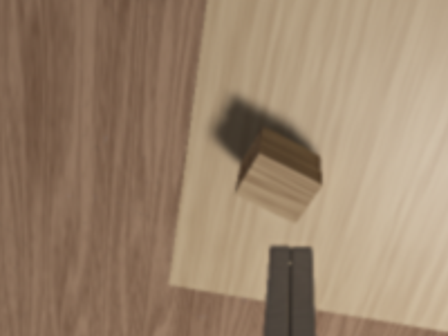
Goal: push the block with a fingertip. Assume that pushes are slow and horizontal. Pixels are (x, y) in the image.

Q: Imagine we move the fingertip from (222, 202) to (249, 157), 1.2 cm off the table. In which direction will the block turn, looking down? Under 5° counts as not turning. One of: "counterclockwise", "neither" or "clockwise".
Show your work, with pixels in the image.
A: In the image, it goes mostly up.
The center of mass is at (279, 174).
The push's line passes left of the center of mass.
Pushing up, left of the center of mass, turns it clockwise.
Answer: clockwise
